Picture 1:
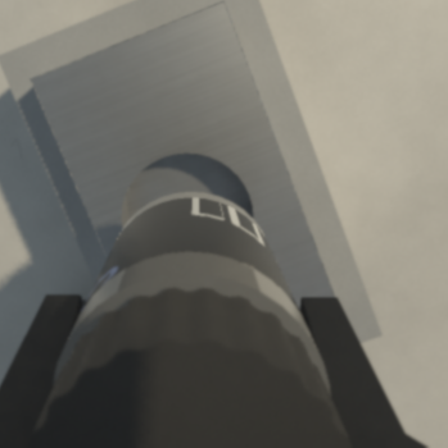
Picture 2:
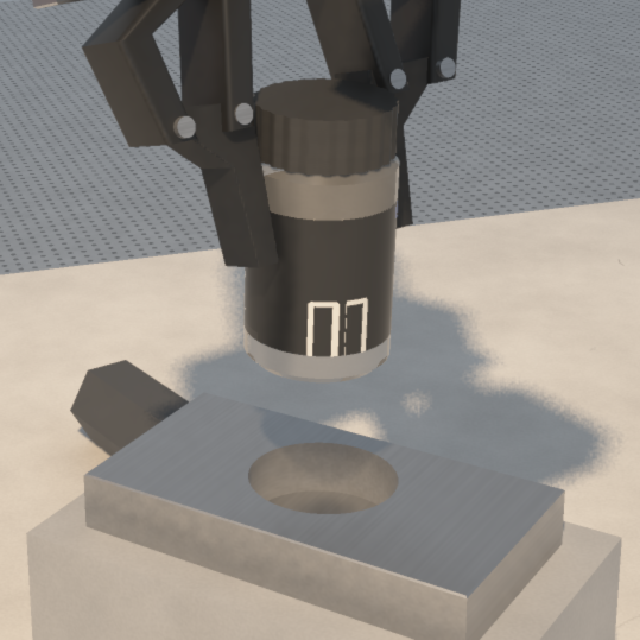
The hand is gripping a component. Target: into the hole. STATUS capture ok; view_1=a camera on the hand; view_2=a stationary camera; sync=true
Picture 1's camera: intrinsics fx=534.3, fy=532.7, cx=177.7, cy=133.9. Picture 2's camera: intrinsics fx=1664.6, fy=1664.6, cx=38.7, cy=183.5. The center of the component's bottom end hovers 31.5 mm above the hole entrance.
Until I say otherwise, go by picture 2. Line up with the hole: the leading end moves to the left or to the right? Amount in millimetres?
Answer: 1.7 mm right
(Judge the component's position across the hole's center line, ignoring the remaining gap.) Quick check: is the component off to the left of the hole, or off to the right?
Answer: It's off to the left.
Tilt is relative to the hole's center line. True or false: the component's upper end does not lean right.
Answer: false
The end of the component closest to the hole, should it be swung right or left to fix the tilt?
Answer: It should be swung right.
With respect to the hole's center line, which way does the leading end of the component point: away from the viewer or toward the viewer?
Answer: away
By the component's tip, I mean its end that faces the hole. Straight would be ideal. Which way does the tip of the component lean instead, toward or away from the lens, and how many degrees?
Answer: Away from the lens, 1.5°
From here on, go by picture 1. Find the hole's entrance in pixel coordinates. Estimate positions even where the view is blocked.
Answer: (187, 218)
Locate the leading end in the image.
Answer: (191, 268)
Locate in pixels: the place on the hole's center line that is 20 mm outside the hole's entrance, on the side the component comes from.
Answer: (186, 243)
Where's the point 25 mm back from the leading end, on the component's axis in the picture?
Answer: (191, 323)
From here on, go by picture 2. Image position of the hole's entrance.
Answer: (322, 476)
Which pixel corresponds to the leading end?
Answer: (315, 353)
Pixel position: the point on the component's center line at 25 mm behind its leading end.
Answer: (319, 253)
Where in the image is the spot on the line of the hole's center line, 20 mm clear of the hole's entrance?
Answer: (323, 399)
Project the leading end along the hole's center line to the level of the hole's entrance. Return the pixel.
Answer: (315, 476)
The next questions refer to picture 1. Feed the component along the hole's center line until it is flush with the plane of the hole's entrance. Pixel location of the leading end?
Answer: (191, 222)
